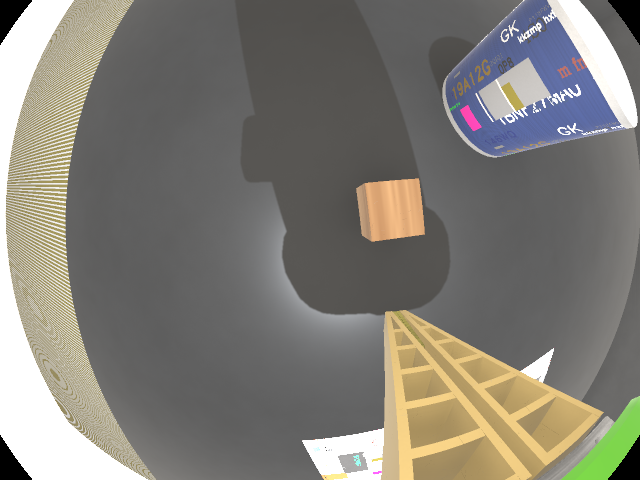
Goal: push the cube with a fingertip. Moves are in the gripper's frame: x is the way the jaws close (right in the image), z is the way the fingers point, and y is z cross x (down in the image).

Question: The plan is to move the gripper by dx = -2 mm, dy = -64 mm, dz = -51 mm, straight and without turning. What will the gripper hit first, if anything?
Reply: Nothing

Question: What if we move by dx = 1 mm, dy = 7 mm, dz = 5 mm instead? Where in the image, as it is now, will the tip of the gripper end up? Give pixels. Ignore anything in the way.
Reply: [393, 327]

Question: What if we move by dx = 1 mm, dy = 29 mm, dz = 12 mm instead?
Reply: [387, 348]

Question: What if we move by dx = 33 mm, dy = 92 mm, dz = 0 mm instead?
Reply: [419, 412]

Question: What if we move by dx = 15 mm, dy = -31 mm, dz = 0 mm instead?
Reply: [422, 269]
